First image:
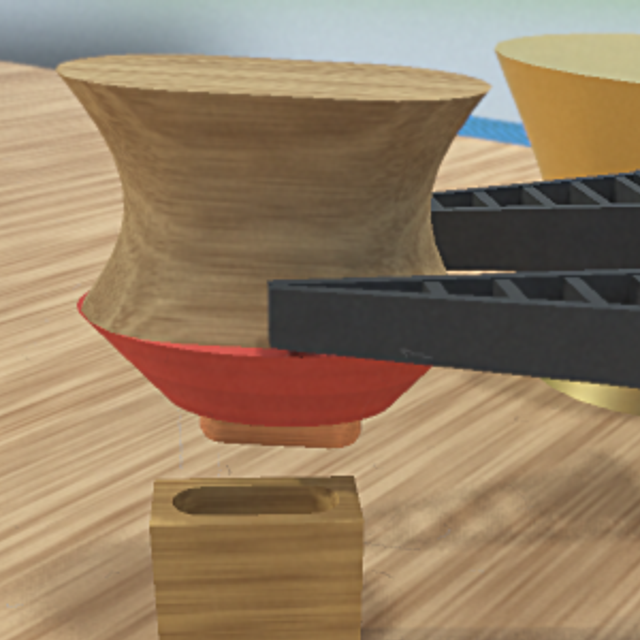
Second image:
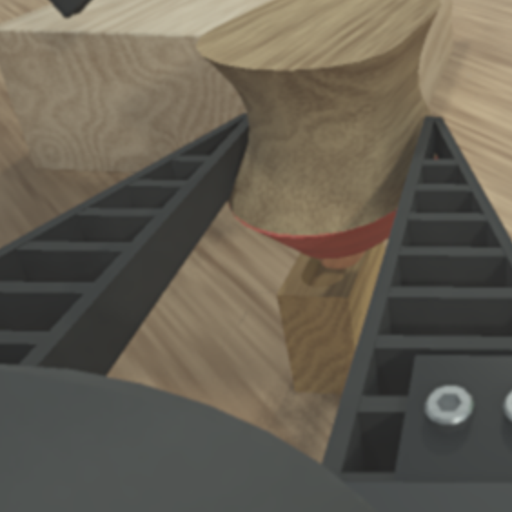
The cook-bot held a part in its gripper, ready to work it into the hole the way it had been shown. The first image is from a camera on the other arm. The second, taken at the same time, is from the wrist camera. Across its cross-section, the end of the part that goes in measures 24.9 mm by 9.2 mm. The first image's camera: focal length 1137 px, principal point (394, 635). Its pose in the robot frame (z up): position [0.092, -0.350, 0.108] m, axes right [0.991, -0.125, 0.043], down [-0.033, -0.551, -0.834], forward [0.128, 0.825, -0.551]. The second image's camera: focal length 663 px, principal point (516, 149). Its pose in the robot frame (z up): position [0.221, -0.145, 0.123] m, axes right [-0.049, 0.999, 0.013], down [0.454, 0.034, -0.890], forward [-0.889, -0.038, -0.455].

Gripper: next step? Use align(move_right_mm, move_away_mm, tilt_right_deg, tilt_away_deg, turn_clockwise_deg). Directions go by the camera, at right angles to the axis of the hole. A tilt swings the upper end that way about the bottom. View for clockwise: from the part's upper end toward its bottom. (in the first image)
align(-3.9, -7.1, 0, 0, -8)

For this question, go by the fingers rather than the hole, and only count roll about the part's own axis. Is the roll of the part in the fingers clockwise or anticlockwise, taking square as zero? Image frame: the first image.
Clockwise
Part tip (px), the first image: (280, 434)
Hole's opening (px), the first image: (256, 499)
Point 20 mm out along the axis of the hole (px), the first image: (253, 374)
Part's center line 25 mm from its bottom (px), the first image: (278, 271)
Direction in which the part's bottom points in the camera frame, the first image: [-0.04, 0.84, 0.54]
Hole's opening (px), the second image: (333, 253)
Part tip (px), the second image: (355, 237)
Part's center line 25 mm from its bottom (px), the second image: (344, 137)
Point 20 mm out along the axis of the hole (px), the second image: (323, 179)
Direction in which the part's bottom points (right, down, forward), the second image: [-0.02, 0.89, 0.46]
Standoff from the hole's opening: 8 mm
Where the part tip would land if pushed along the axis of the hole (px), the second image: (358, 264)
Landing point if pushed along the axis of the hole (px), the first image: (281, 479)

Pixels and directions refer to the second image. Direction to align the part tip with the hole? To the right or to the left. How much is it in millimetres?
Left, 5 mm

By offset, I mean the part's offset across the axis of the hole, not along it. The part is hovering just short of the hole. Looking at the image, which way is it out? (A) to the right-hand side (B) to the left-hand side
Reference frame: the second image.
A

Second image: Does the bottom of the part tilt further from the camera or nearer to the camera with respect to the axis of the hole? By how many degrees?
0 degrees

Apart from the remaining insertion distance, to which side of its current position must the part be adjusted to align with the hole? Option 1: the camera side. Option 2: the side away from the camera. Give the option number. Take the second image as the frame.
2

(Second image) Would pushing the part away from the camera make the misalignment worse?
No
